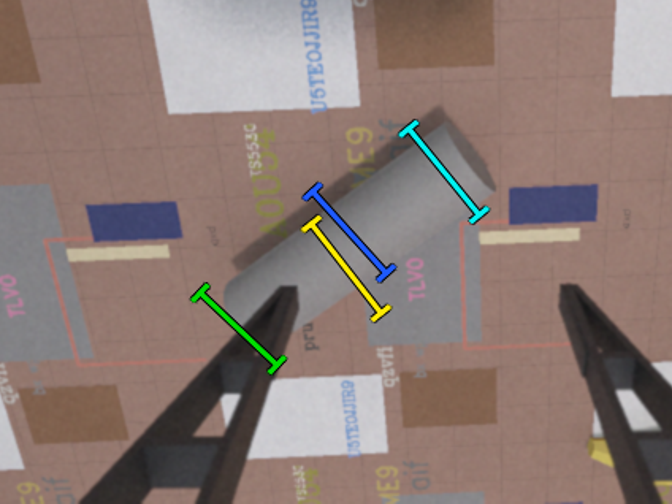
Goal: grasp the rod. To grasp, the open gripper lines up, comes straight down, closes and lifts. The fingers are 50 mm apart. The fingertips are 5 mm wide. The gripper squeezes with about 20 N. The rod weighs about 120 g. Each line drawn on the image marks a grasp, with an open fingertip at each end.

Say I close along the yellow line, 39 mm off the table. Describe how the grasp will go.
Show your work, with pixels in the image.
Open fingertips: (311, 223) and (381, 313)
Way in: clear.
Between the pads: nothing. They close 3 mm short of it.
Answer: The fingers miss it, and close on air.
